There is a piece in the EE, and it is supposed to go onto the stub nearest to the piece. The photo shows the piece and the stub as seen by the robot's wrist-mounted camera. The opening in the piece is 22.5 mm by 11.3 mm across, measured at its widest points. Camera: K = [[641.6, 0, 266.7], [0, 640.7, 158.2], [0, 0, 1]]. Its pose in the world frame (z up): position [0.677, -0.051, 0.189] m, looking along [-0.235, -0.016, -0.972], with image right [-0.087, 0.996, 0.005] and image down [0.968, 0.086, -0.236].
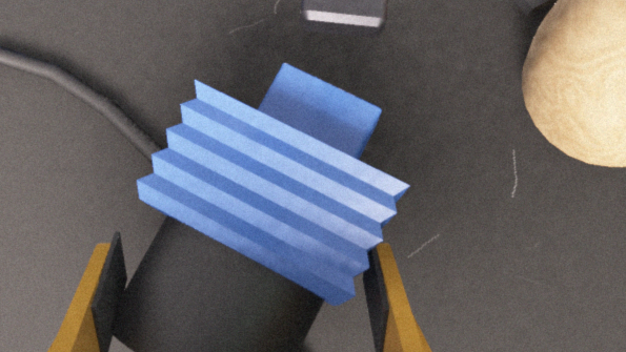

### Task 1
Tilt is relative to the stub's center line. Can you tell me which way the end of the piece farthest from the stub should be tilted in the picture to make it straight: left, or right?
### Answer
Right
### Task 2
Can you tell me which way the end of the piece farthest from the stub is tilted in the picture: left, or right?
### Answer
Left
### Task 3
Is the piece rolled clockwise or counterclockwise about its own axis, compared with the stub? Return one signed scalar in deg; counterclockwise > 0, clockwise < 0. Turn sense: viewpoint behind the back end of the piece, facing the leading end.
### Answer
+4
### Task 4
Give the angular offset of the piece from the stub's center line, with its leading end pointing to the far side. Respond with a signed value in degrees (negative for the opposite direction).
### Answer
-1
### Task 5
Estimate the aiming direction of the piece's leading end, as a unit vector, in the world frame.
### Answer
[-0.92, 0.39, 0.04]
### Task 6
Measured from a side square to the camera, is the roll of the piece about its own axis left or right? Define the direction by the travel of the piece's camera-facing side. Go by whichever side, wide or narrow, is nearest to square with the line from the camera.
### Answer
Left
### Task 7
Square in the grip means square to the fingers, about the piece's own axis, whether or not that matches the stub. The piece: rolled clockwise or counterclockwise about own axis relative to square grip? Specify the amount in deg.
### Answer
Counterclockwise, 4°
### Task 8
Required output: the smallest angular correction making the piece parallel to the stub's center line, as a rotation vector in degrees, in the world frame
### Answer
[0, -2, 22]
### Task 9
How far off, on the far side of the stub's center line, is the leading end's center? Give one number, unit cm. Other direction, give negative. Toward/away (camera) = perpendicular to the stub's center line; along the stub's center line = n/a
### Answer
+1.08
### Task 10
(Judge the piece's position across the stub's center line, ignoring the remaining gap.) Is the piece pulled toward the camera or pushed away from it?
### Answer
pushed
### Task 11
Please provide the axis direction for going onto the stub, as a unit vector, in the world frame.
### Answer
[-1.00, 0.03, 0.00]
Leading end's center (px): (331, 94)
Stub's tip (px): (341, 29)
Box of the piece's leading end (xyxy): [283, 61, 382, 126]
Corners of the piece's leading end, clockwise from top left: (283, 61), (382, 108), (375, 126), (285, 82)
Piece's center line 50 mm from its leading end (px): (237, 270)
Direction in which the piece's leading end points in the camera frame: [0.47, -0.87, 0.17]
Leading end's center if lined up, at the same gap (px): (336, 79)
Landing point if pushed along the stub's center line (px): (335, 46)
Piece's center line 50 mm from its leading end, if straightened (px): (312, 293)
